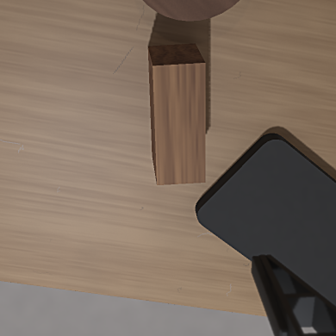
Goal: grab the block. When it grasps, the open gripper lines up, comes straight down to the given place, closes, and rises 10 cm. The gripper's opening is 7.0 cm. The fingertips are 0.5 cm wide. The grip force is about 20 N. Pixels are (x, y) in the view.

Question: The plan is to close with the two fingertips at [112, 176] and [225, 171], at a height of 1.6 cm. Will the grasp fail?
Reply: Yes
